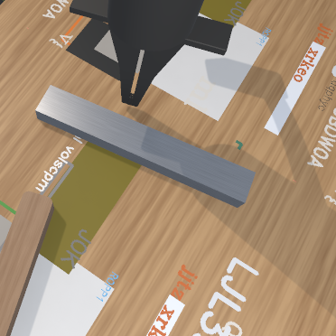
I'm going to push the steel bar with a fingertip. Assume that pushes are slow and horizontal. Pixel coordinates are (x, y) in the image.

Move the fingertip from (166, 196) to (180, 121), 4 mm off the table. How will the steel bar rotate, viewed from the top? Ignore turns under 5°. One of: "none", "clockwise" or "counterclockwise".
counterclockwise
